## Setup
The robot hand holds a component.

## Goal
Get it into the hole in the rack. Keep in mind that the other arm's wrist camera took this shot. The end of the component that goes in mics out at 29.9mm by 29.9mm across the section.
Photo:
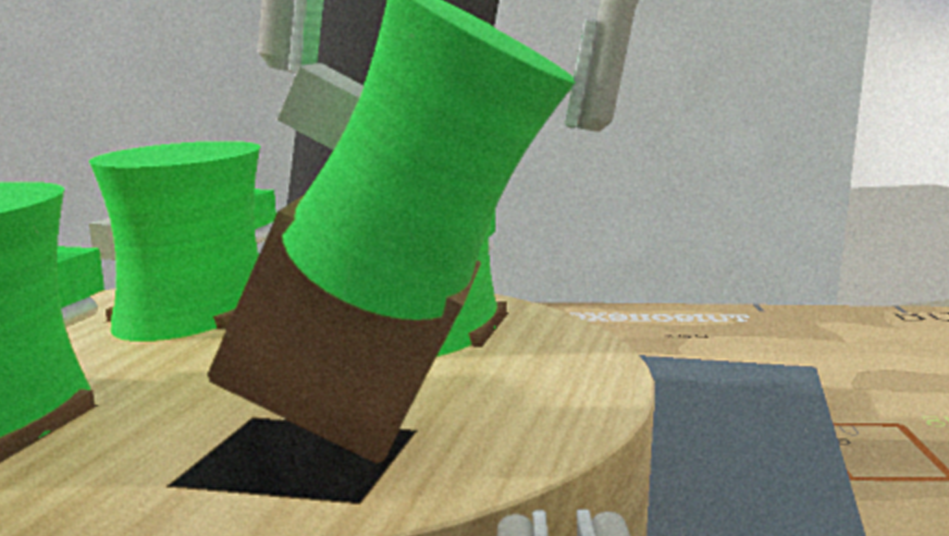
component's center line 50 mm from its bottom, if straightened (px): [298, 85]
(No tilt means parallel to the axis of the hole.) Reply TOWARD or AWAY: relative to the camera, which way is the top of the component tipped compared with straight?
TOWARD
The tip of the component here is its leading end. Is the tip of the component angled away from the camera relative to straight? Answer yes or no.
yes
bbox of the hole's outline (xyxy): [164, 416, 418, 504]
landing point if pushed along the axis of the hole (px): [318, 439]
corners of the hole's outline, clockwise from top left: [164, 487], [252, 416], [418, 429], [360, 504]
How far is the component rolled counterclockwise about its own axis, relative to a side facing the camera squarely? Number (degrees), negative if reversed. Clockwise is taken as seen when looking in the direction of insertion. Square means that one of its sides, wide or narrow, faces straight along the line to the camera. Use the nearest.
-4
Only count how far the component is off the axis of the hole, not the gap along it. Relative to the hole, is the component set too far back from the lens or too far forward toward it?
Too far back from the lens, 7.0 mm.
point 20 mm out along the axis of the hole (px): [293, 340]
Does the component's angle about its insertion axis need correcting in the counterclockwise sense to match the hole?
No.
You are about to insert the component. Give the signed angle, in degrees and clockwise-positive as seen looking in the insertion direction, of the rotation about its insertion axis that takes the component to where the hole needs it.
+8°
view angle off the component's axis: 66 deg
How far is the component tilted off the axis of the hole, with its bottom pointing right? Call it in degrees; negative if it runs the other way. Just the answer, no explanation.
-26
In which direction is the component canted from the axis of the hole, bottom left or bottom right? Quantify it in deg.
left, 26 deg
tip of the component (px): [316, 392]
